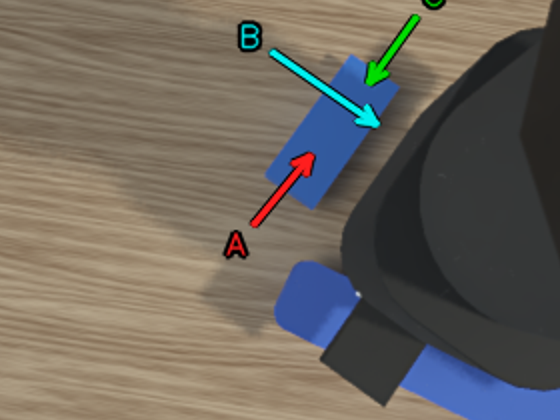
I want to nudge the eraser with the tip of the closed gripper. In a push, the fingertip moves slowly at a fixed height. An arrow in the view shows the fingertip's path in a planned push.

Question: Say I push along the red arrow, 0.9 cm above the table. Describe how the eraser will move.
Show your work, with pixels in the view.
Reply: The push goes from [254, 224] to [310, 156].
In the view, it goes mostly up.
The center of mass is at [331, 133].
The push's line passes through the center of mass.
Pushing up, through the center of mass, slides it with almost no turn.
Answer: It slides along with almost no turn.
